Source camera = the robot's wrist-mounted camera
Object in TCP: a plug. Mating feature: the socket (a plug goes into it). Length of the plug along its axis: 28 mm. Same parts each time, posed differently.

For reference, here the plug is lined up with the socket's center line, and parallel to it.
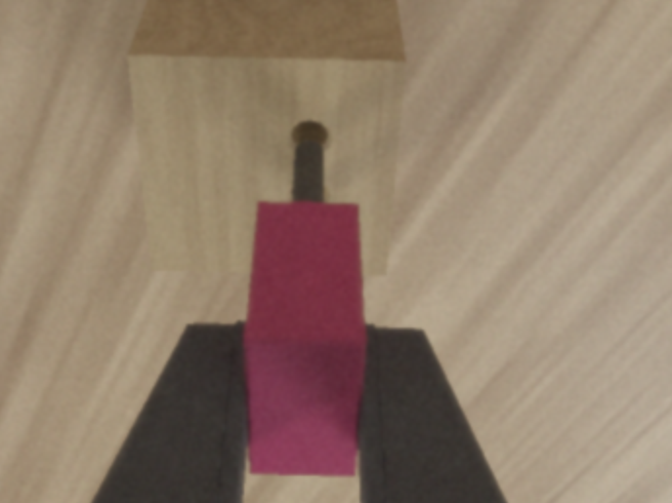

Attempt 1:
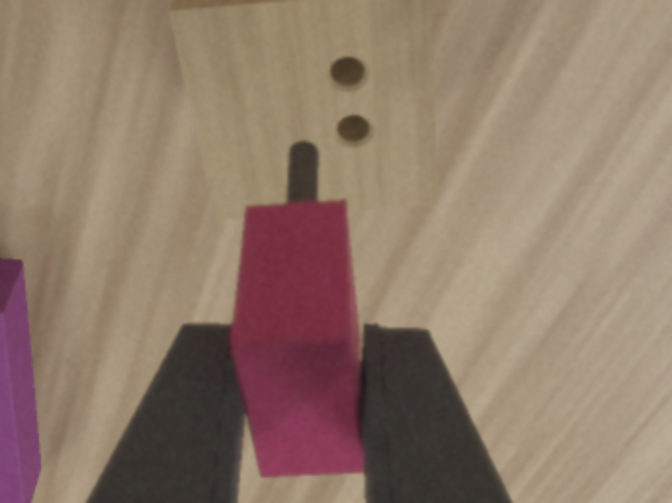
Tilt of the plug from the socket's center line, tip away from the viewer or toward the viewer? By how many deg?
0 degrees
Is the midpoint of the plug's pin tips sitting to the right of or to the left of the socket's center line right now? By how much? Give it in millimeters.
left, 4.8 mm
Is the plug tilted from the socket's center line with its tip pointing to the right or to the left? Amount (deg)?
0 degrees
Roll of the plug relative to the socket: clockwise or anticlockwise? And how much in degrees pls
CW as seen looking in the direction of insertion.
0 degrees
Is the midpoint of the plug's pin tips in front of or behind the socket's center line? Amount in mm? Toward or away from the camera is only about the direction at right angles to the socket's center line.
behind, 3.0 mm
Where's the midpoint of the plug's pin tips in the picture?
(307, 182)
